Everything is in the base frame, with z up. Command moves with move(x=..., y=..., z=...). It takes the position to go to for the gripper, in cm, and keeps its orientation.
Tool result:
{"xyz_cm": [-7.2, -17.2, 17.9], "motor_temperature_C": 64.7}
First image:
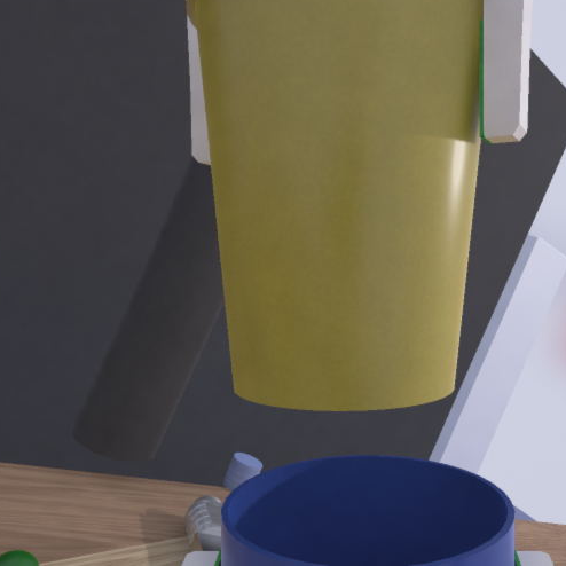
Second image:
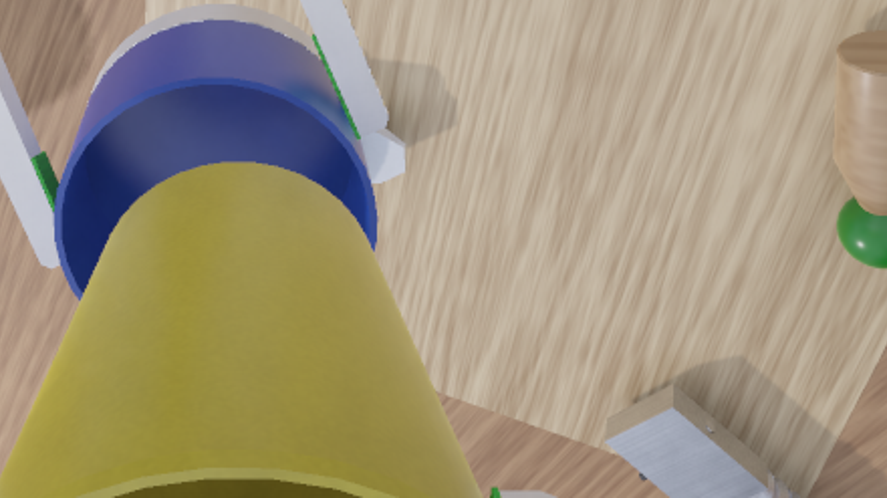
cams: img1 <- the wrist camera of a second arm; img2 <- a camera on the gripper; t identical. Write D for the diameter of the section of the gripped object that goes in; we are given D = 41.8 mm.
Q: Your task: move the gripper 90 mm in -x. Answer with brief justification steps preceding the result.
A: Now at [-7.2, -17.2, 17.9]
Move by [-9.0, 0.0, 0.0]
x: -7.2 - 9.0 = -16.2
y: -17.2 + 0.0 = -17.2
z: 17.9 + 0.0 = 17.9
So: move(x=-16.2, y=-17.2, z=17.9)

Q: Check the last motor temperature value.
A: 64.7 C
